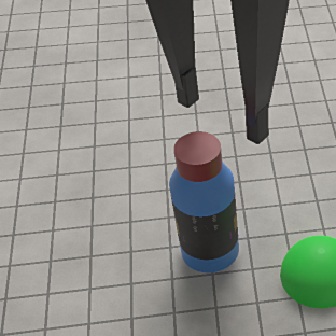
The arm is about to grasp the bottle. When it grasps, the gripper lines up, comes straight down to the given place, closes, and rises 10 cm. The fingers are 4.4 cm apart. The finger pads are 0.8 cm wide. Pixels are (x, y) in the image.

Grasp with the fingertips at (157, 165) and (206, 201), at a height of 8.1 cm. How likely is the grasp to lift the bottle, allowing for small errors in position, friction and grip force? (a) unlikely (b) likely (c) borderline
a
